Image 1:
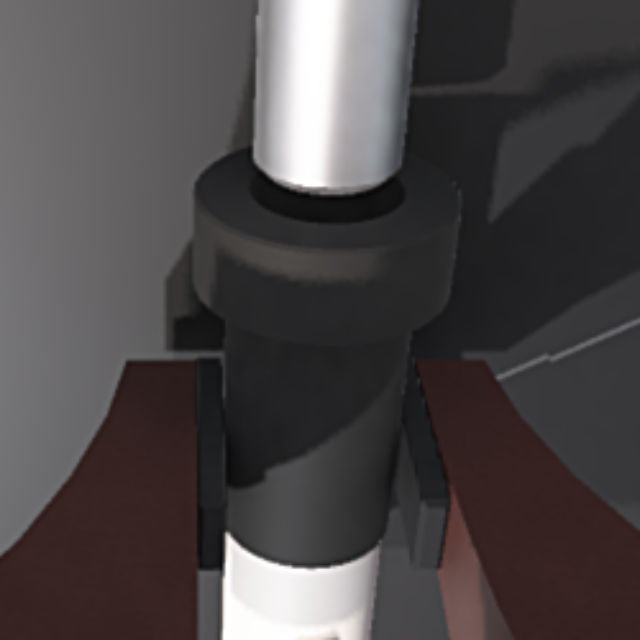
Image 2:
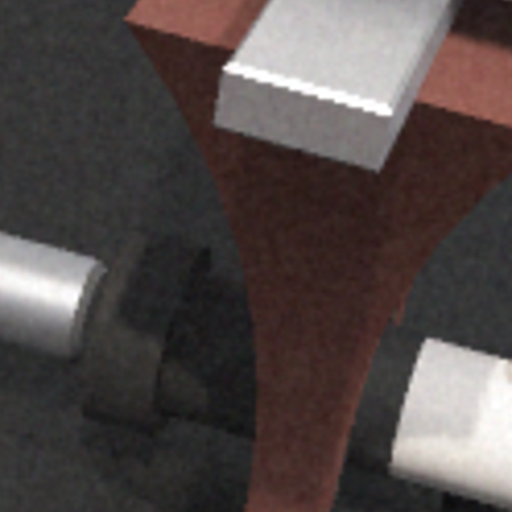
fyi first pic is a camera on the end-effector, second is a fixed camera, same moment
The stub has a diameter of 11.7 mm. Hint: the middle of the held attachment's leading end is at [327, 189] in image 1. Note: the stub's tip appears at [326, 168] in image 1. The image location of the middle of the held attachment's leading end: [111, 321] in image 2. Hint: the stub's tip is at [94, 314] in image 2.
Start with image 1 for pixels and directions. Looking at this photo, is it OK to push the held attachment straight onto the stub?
Yes. It's lined up and straight, so guide it straight on.
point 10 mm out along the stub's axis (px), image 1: [319, 279]
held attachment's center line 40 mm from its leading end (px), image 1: [301, 562]
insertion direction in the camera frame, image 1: [0.00, -0.82, -0.58]
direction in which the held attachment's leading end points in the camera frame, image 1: [0.00, -0.81, -0.58]
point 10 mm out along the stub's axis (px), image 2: [181, 338]
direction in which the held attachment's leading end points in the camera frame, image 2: [-0.95, -0.25, 0.19]
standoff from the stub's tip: 1.9 mm
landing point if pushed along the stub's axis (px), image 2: [94, 316]
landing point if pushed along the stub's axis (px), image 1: [328, 166]
